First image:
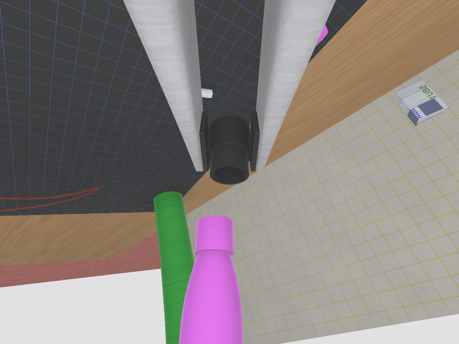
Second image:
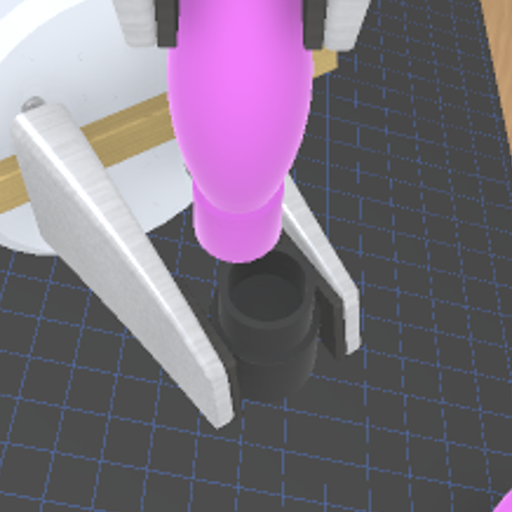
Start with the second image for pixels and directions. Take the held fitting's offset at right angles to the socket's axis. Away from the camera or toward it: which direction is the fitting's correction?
Away from the camera.
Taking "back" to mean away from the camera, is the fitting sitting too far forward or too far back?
too far forward
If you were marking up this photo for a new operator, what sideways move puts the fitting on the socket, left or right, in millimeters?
Right, 4.8 mm
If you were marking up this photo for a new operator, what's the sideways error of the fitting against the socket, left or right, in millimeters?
Left, 4.8 mm
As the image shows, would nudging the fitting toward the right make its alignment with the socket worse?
No
